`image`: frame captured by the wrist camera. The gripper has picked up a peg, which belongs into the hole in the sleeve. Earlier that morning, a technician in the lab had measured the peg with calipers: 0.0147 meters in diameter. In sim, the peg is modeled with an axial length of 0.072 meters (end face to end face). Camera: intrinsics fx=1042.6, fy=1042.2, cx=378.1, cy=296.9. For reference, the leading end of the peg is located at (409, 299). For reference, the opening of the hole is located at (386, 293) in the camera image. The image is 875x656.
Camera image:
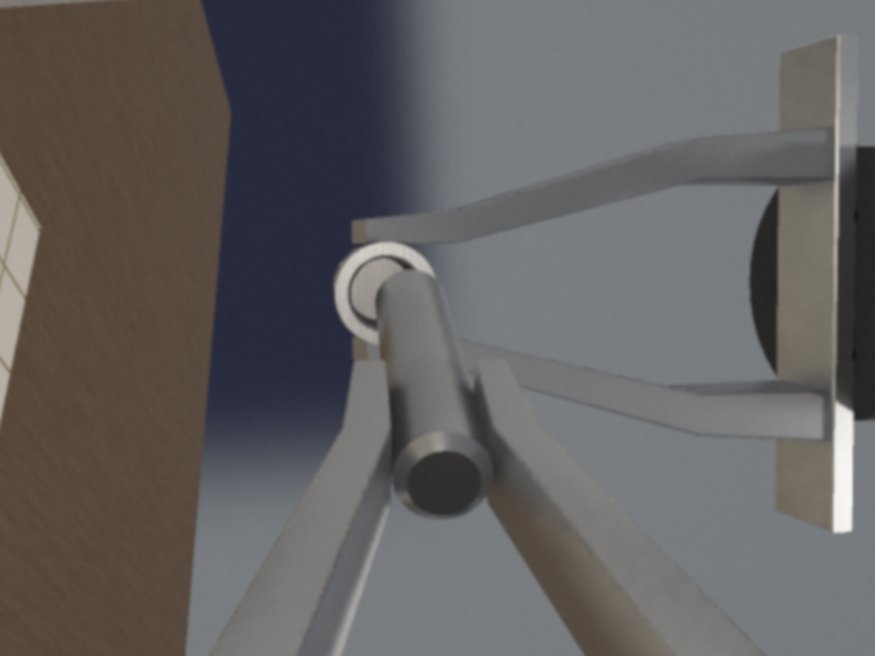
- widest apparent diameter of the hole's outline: 71 px
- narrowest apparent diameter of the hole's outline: 70 px
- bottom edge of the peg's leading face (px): (409, 323)
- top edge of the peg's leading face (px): (410, 275)
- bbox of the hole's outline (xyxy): [351, 258, 421, 329]
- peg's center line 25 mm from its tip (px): (419, 348)
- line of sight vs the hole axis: 3.9°
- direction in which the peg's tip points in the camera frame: [-0.04, -0.36, 0.93]

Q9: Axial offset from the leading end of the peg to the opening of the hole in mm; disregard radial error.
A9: Unclear when looking along the axis: about 0 to 18 mm. A side view would settle it.
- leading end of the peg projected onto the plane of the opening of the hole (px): (409, 298)

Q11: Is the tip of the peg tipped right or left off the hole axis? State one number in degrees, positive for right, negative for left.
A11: +0.4

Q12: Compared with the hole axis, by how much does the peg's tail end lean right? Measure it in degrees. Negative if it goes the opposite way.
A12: -0.4

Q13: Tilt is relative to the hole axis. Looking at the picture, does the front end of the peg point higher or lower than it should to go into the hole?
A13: higher

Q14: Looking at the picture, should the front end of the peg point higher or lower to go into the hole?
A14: lower
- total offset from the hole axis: 4.8 mm
